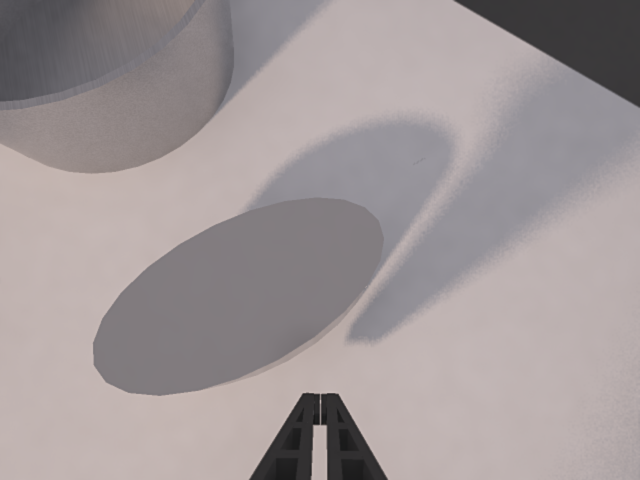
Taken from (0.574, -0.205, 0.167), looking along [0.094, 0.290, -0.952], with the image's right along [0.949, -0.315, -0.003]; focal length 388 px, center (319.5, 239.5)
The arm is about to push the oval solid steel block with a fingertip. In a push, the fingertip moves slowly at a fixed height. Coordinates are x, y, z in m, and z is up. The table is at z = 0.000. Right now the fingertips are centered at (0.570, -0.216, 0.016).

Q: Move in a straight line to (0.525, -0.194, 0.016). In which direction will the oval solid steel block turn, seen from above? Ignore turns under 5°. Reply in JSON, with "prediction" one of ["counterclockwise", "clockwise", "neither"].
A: {"prediction": "clockwise"}
